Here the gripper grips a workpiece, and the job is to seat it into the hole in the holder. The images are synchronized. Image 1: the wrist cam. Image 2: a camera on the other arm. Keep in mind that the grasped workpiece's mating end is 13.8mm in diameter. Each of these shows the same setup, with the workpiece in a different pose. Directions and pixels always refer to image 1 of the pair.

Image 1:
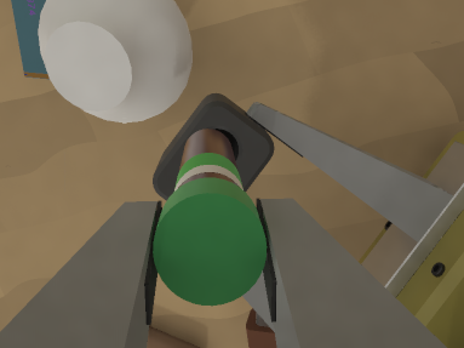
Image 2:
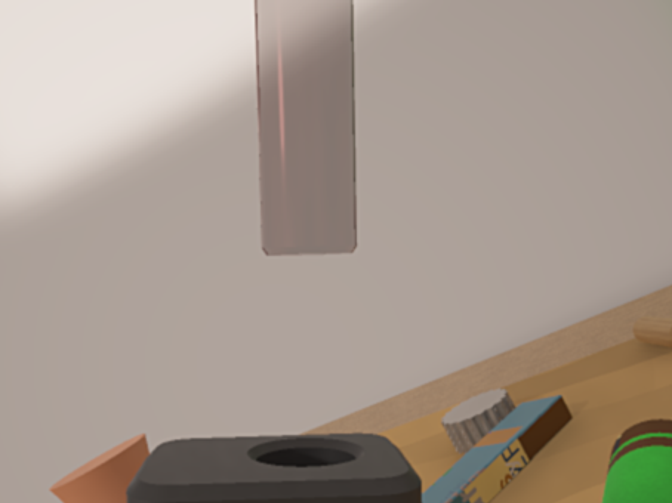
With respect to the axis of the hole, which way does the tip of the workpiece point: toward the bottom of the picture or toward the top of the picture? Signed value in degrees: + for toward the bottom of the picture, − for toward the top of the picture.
0.0

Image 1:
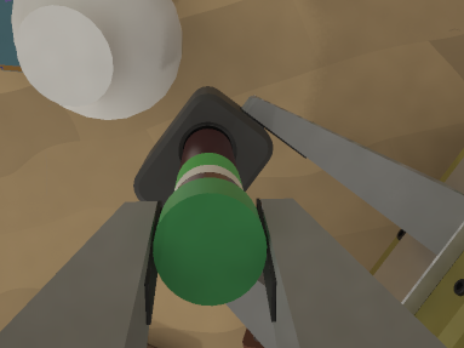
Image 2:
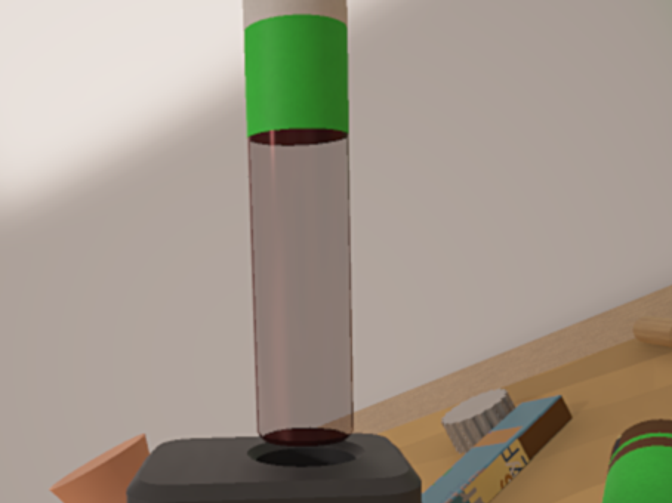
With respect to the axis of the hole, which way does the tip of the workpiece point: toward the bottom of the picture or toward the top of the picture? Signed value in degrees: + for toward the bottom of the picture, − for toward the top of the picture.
0.0

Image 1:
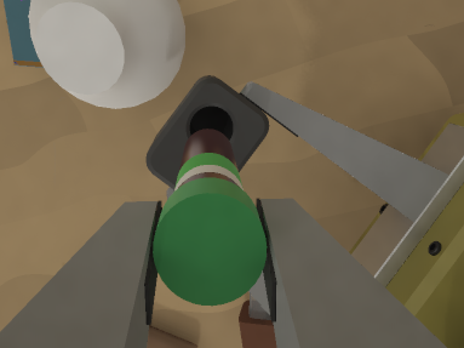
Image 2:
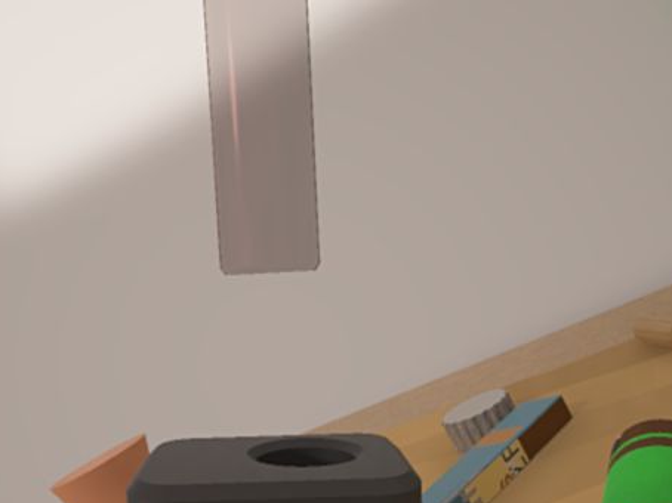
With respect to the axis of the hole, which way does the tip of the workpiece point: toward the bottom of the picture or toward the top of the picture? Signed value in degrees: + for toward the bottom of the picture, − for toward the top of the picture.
-1.0

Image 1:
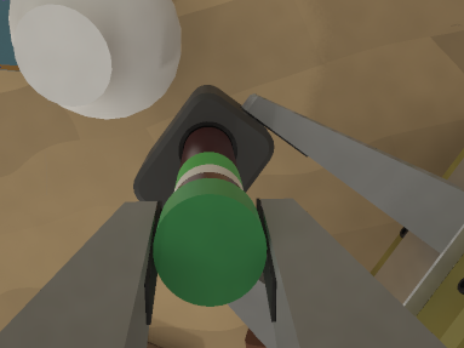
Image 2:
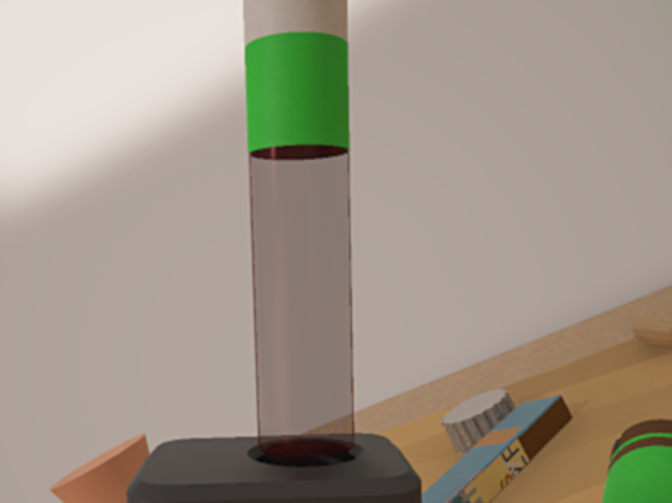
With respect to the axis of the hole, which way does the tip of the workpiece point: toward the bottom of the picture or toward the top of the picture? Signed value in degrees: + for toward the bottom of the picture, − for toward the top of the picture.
0.0

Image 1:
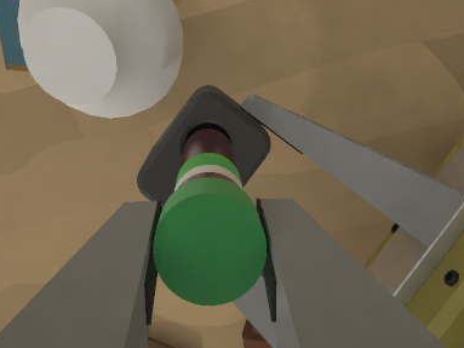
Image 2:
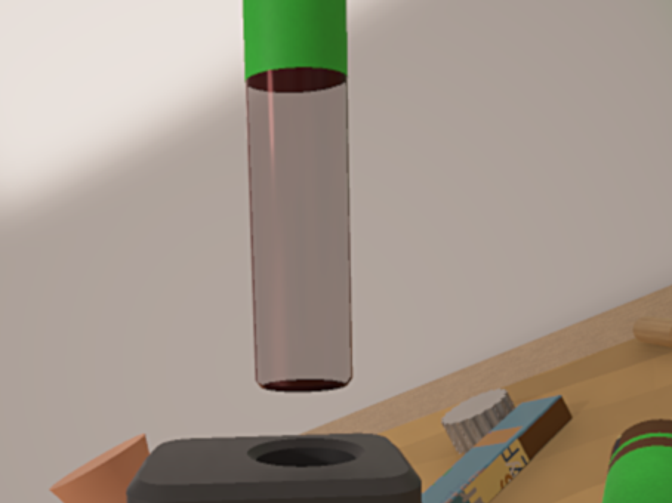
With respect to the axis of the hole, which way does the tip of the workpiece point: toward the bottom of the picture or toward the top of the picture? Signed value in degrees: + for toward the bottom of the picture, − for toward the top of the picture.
0.0

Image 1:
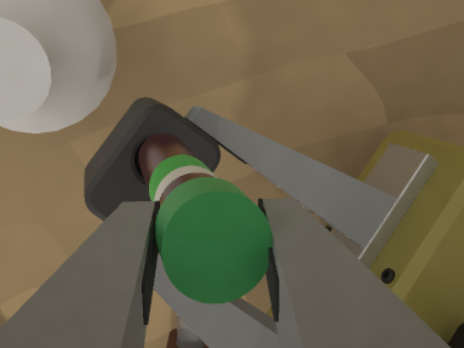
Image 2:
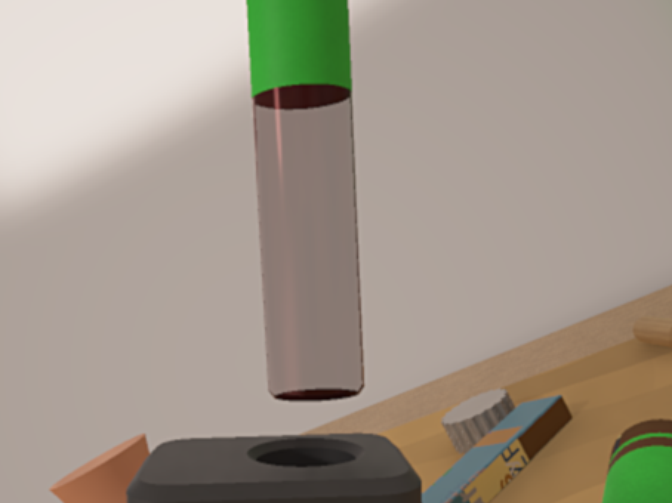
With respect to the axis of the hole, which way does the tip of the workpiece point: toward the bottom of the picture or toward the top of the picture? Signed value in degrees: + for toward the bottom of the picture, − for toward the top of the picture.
-0.3
